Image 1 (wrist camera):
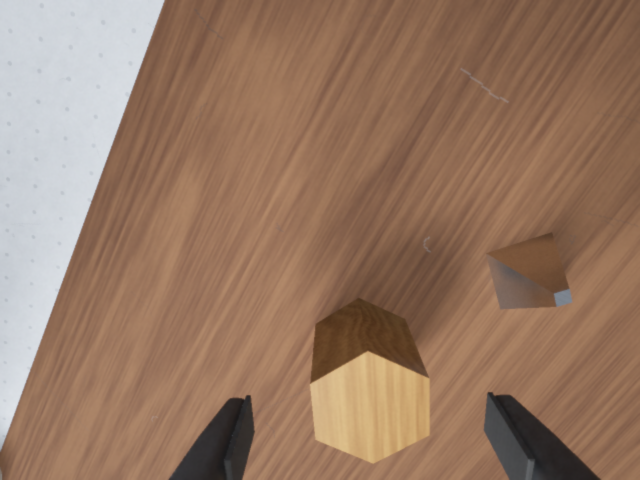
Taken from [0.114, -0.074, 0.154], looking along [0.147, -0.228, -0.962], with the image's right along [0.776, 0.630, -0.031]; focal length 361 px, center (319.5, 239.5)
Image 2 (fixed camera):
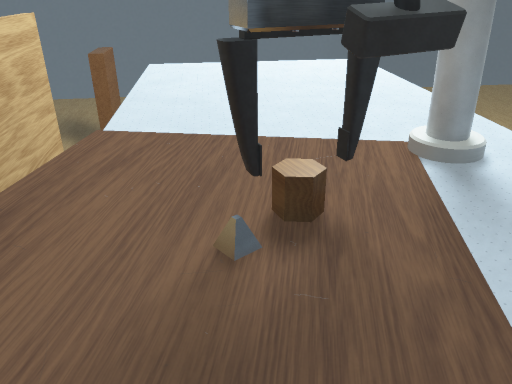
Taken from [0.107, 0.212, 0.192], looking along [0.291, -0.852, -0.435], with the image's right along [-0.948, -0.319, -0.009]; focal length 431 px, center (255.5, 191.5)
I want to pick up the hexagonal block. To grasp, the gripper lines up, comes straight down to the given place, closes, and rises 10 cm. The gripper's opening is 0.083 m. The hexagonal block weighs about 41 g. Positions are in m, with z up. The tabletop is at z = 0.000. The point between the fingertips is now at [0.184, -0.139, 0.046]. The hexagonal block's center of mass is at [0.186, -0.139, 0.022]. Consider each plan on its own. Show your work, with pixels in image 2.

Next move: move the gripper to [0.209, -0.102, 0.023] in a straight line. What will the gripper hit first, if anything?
Path of the gripper's tip: [301, 165] to [261, 201]
Height above the table: 0.046 m to 0.023 m
After 0.025 m, a finger hits the hexagonal block at [326, 168].
Answer: The hexagonal block

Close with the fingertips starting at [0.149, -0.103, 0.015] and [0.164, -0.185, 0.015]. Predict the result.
Open fingertips: [330, 220] and [330, 180]
Their height above the table: 0.015 m
Way in: clear.
The fingers overlap it by 0.029 m from their tips.
They meet a corner or a slope.
That's too steep for friction to hold.
Answer: It slips out as the fingers close.

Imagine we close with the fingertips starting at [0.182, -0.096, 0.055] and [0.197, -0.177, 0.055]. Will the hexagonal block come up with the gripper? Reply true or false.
Open fingertips: [291, 175] and [297, 141]
Their height above the table: 0.055 m
Way in: clear.
Between the pads: nothing. They close 0.011 m short of it.
Answer: false

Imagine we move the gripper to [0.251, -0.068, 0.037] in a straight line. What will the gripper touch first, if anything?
Path of the gripper's tip: [301, 165] to [199, 198]
Height above the table: 0.046 m to 0.037 m
After 0.022 m, a finger hits the hexagonal block at [317, 162].
Answer: The hexagonal block
